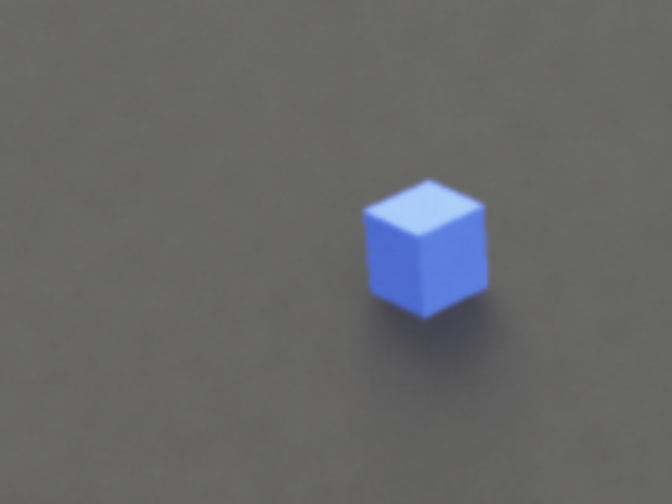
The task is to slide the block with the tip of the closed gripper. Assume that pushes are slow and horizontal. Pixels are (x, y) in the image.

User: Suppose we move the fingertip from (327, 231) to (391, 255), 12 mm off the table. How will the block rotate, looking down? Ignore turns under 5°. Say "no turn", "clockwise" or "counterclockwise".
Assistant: counterclockwise

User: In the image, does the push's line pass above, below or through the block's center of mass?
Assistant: Below it

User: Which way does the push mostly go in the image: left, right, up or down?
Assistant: right
